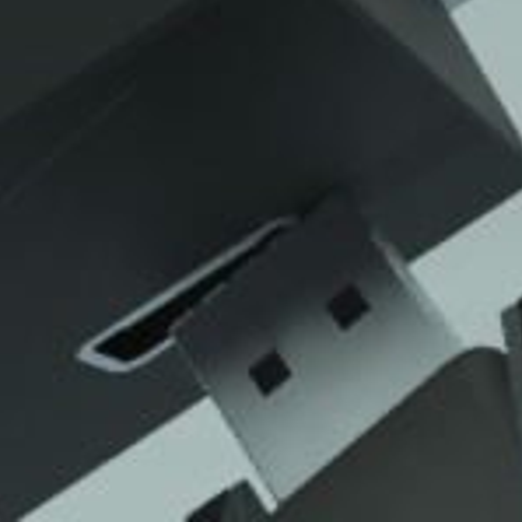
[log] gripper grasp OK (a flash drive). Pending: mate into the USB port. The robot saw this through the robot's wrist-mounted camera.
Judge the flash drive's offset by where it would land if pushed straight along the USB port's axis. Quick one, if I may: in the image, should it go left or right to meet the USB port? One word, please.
left
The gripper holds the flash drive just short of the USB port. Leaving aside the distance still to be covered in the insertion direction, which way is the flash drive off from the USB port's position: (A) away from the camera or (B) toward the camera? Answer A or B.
B
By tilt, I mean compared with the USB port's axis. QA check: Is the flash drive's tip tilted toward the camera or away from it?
The tip is tilted 2° away from the camera.
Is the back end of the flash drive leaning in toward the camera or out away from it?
toward
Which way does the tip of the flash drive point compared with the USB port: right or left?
Left
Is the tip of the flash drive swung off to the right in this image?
No.
